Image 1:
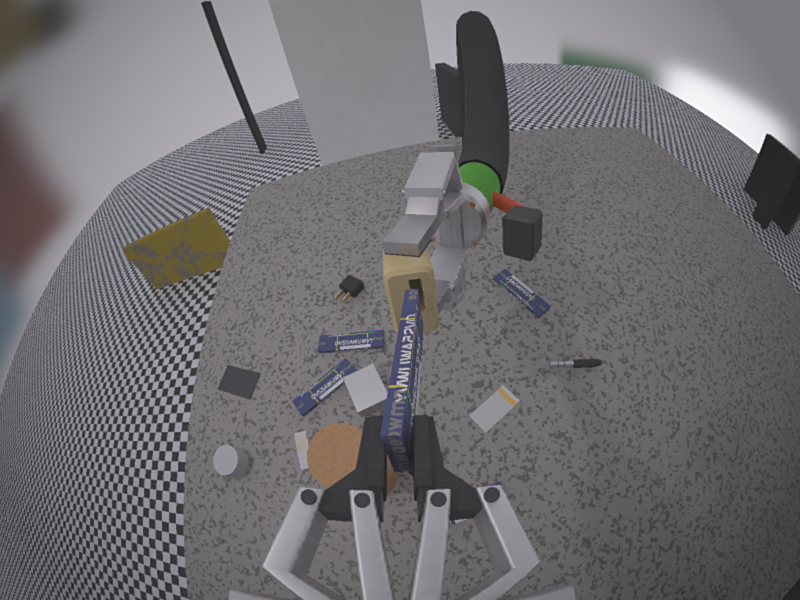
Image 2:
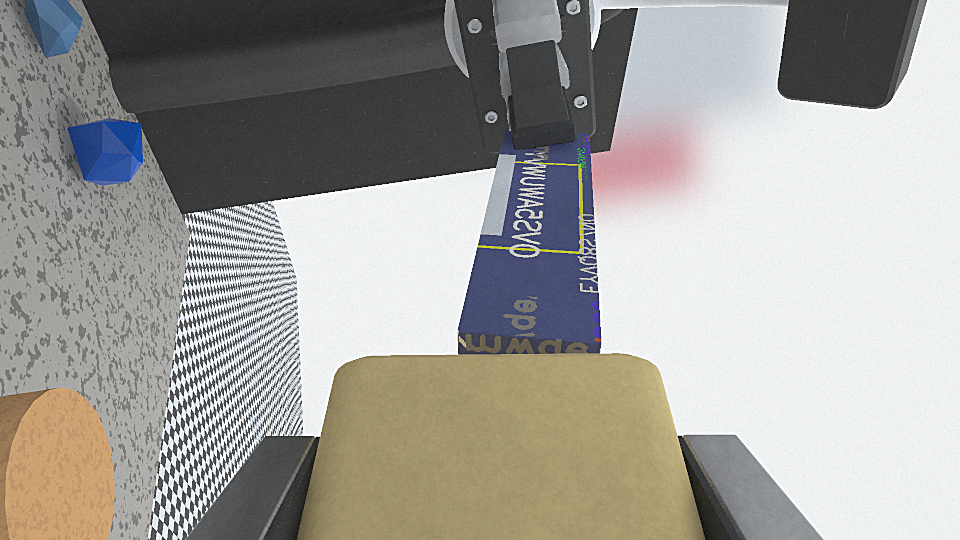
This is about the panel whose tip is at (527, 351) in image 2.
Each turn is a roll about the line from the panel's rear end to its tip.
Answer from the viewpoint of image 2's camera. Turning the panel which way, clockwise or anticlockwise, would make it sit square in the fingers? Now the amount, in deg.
anticlockwise, 9°
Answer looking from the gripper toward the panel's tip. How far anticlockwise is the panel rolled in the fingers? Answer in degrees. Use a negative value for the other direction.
9
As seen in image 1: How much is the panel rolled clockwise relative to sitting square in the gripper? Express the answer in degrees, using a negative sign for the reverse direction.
-9
